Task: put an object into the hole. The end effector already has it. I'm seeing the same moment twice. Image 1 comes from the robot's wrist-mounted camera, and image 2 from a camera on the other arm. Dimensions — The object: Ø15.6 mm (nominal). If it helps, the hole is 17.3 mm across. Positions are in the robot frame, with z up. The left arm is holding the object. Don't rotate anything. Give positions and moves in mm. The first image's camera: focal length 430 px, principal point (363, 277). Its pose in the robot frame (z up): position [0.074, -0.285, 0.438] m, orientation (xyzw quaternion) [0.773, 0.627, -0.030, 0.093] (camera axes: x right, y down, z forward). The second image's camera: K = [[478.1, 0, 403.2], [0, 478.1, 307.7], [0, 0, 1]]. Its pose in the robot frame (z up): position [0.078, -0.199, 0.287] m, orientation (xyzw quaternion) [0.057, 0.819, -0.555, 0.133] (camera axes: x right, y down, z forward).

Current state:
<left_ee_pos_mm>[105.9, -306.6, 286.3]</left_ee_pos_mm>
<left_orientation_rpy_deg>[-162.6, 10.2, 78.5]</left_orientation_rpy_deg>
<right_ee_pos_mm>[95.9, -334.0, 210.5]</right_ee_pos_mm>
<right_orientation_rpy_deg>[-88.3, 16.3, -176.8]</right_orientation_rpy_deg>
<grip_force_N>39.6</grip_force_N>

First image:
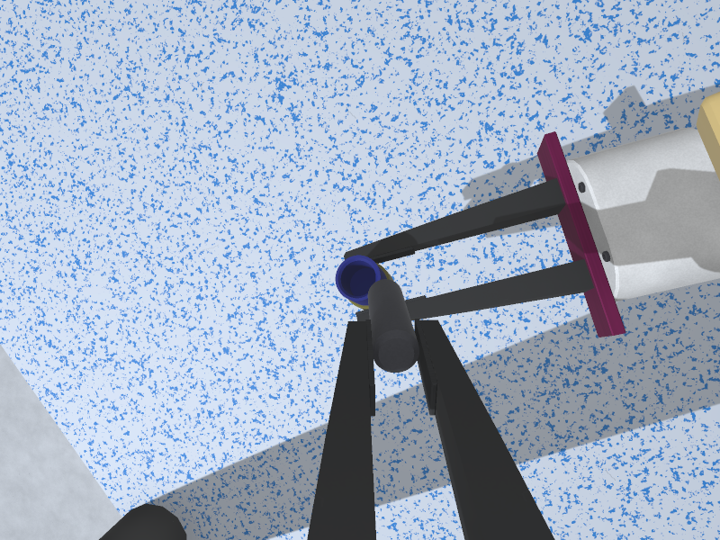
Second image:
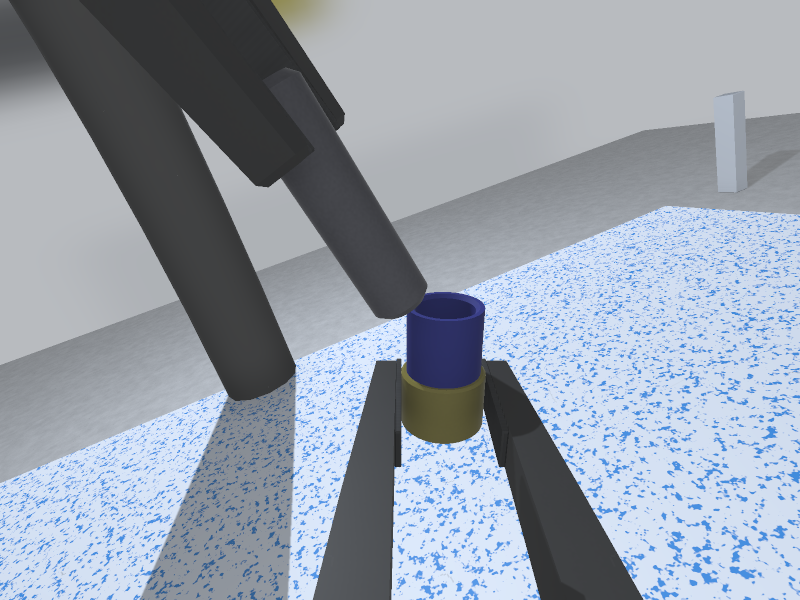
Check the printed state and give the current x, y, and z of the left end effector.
[105.9, -306.6, 286.3]

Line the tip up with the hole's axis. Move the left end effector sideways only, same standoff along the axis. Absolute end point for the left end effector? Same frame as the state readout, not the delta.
[95.3, -318.9, 283.2]
